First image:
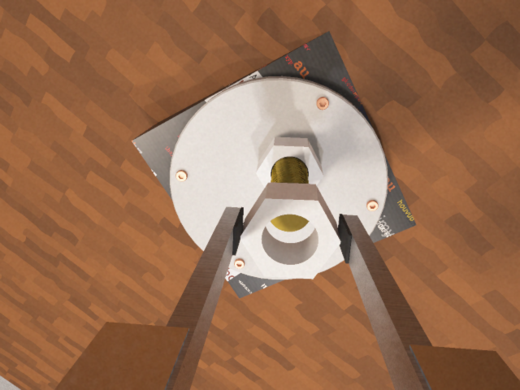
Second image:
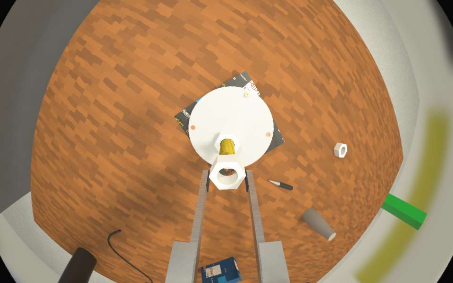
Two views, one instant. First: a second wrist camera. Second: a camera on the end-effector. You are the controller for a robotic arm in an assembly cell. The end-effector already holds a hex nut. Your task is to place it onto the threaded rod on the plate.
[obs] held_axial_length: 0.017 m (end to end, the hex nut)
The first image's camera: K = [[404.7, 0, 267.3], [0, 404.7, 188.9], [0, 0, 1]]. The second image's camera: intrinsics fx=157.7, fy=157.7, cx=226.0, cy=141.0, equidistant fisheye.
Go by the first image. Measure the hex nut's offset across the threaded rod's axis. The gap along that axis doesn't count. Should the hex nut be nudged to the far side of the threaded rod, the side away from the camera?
Yes
